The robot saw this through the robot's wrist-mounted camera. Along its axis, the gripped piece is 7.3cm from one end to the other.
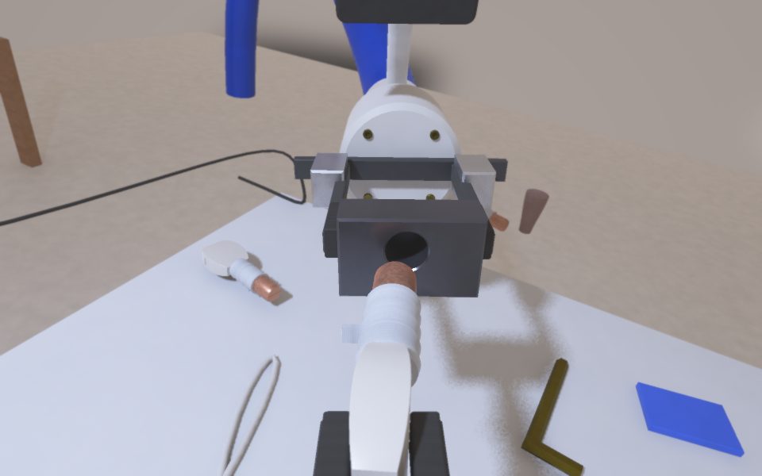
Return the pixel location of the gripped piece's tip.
(395, 276)

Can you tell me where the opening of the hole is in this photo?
(406, 252)

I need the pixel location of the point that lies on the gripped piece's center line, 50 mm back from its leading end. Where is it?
(384, 401)

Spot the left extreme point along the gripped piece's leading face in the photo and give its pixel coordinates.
(377, 277)

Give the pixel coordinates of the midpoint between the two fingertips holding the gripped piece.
(381, 430)

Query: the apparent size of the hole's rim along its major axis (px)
43 px

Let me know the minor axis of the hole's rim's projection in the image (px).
37 px

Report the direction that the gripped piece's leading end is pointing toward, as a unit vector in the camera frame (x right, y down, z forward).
[0.08, -0.48, 0.87]

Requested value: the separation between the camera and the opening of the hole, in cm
15.6 cm

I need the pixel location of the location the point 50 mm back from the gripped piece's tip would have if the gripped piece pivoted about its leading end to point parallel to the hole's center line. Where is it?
(401, 399)

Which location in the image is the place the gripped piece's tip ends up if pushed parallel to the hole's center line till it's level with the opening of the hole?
(394, 257)

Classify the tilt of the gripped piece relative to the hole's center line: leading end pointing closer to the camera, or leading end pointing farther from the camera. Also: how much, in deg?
closer, 1 deg

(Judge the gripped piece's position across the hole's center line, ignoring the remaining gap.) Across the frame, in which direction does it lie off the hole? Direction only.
left

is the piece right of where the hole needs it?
no

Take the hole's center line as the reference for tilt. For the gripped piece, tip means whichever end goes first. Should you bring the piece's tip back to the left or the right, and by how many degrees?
The left, 4°

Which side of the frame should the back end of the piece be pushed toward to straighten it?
Right

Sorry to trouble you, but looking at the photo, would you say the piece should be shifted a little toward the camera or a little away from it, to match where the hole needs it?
toward

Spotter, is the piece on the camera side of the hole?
No
